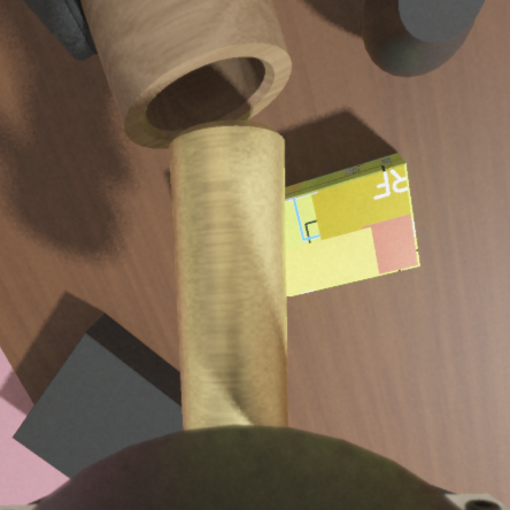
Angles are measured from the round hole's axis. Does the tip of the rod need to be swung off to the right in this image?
No.
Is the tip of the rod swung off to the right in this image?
Yes.
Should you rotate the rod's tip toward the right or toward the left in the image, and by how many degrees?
Toward the left, 17°
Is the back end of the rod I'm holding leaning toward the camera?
No.
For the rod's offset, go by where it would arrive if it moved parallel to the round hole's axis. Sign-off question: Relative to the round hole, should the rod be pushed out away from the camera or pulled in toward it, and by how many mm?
In toward the camera, 2.7 mm
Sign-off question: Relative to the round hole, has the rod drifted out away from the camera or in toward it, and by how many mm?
Out away from the camera, 2.7 mm
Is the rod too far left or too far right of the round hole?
right
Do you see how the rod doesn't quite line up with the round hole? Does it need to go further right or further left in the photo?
It needs to go further left.
